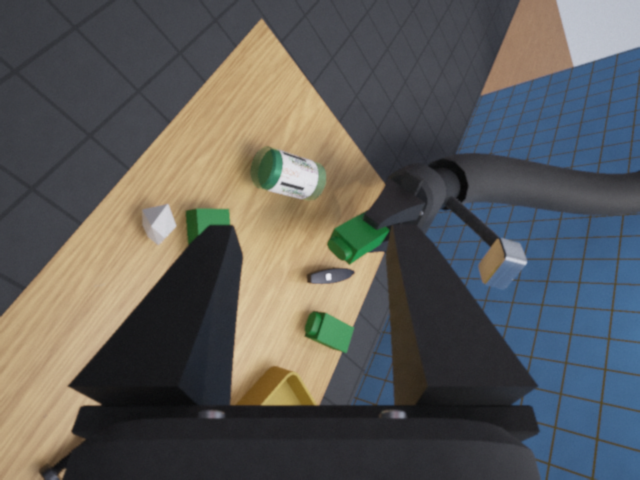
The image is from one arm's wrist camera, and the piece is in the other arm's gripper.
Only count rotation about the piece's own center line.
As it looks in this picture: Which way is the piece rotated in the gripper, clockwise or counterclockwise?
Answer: Clockwise
